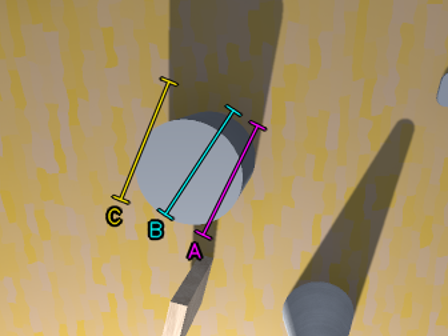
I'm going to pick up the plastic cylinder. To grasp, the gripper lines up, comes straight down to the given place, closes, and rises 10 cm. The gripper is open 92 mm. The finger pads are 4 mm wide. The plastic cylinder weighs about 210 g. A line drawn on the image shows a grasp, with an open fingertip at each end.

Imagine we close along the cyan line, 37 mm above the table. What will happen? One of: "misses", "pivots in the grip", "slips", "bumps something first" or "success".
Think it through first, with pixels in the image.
Open fingertips: (165, 214) and (233, 110)
Way in: clear.
The fingers overlap it by 26 mm from their tips.
Width at the pads: 68 mm
Once gripped, the pads press on it head-on.
Weight: about 210 g
Center of mass: (201, 164), 2 mm horizontally from the middle of where it's gripped
The pads can hold that.
Answer: success
